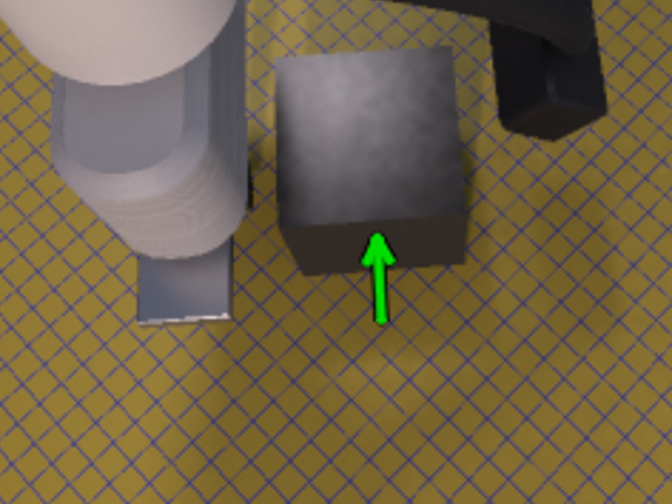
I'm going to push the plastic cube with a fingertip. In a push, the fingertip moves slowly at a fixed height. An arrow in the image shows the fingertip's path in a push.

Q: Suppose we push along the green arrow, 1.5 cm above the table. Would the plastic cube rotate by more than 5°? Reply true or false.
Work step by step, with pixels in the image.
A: The push goes from (381, 319) to (377, 238).
In the image, it goes mostly up.
The center of mass is at (374, 166). Projected to the push's height, it's at (377, 179).
The push's line passes through the center of mass.
Pushing up, through the center of mass, slides it with almost no turn.
Answer: false
